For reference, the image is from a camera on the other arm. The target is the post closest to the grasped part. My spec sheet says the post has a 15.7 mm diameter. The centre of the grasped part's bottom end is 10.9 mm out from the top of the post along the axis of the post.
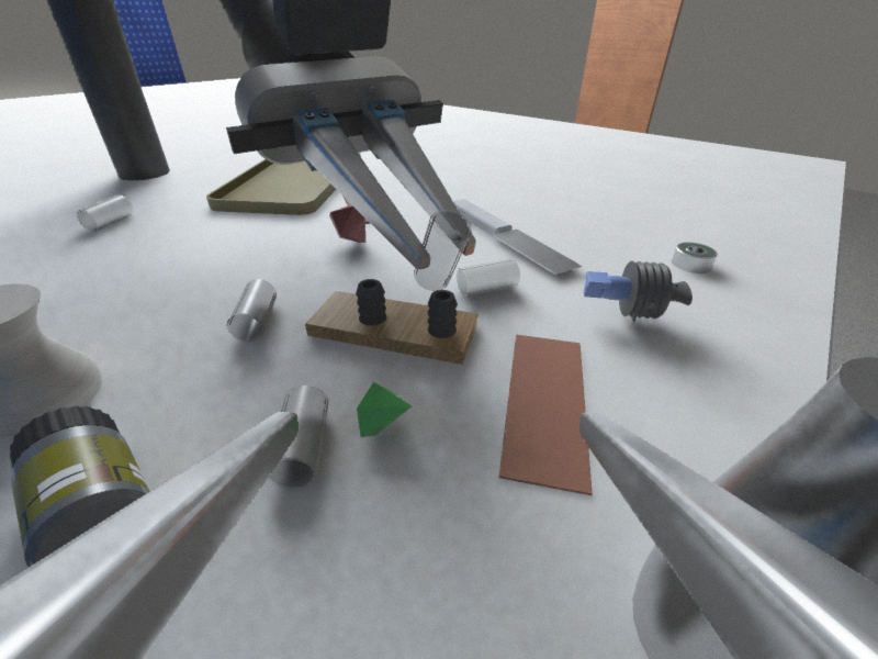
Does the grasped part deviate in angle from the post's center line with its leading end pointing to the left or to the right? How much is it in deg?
left, 13 degrees

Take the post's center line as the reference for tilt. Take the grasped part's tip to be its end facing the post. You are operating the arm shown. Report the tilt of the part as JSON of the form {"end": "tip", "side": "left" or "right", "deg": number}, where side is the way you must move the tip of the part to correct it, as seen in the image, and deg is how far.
{"end": "tip", "side": "right", "deg": 13}

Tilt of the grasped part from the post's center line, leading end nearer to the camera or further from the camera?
further

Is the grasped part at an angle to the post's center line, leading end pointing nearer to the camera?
no

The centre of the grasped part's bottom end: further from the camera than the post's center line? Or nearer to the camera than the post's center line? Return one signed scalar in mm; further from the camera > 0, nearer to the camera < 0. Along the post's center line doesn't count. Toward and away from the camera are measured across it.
+1
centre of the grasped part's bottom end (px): (431, 275)
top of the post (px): (442, 295)
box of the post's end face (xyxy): [430, 289, 454, 302]
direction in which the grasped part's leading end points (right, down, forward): [-0.23, 0.46, 0.86]
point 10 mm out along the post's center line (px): (442, 278)
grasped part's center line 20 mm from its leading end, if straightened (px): (431, 237)
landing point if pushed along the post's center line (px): (431, 294)
